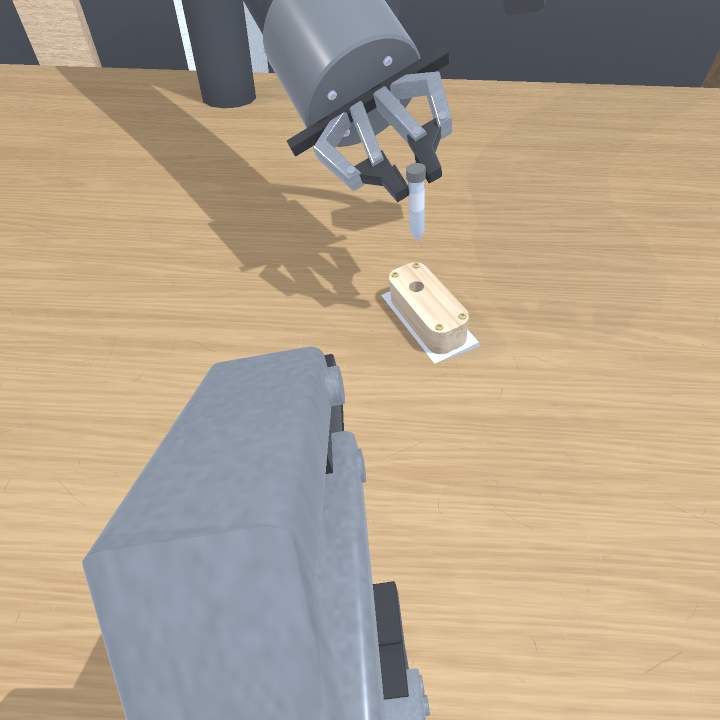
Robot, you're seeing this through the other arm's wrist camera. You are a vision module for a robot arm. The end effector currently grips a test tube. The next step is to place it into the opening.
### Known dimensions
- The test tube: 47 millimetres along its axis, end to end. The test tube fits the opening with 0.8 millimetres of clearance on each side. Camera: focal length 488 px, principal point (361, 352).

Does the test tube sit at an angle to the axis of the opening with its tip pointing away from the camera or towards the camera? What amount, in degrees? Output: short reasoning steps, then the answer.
If it were straight, the test tube would be seen about 51° from end-on
It's seen about 51° from end-on
Its back end leans 51 - 51 = 0°
So: 0°

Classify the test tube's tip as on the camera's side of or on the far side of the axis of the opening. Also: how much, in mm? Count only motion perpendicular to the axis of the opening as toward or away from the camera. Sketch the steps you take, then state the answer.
Tip at (417, 239), opening at (416, 286)
Gap along the axis ≈ 41.8 mm
Pushed straight in, it lands at (418, 290)
Its miss has a component of 3.7 px towards the camera
Scale that way ≈ 1.06 px/mm
Offset = 3.7 / 1.06 = 3.5 mm
So: camera's side, 3.5 mm
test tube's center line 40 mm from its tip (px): (415, 180)
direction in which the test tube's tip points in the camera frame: [0.11, 0.62, 0.78]
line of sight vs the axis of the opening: 46°
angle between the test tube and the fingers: 67°
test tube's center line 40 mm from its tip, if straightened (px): (415, 180)
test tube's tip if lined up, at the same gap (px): (414, 236)
